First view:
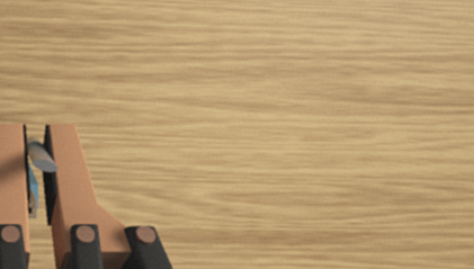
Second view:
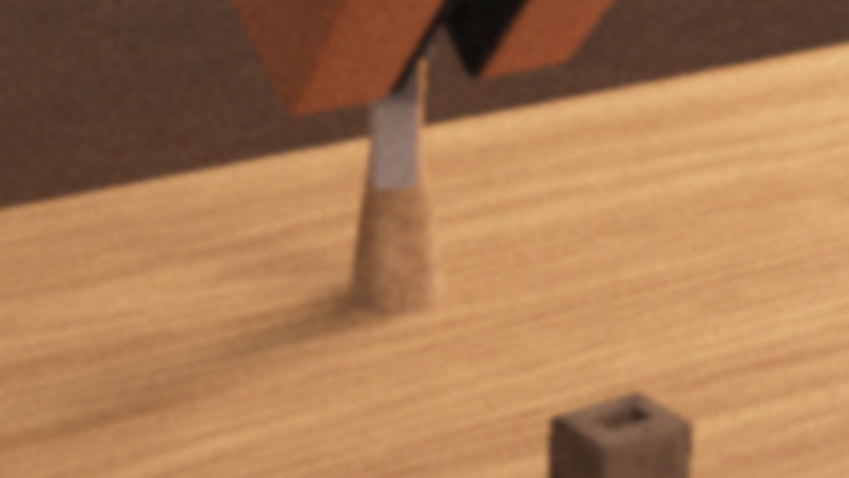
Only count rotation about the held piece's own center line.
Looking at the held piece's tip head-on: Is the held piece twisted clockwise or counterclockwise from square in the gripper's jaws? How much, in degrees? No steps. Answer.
15° counterclockwise
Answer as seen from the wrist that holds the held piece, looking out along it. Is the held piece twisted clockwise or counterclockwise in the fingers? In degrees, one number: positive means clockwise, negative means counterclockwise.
15
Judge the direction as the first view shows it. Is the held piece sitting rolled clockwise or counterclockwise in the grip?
Clockwise
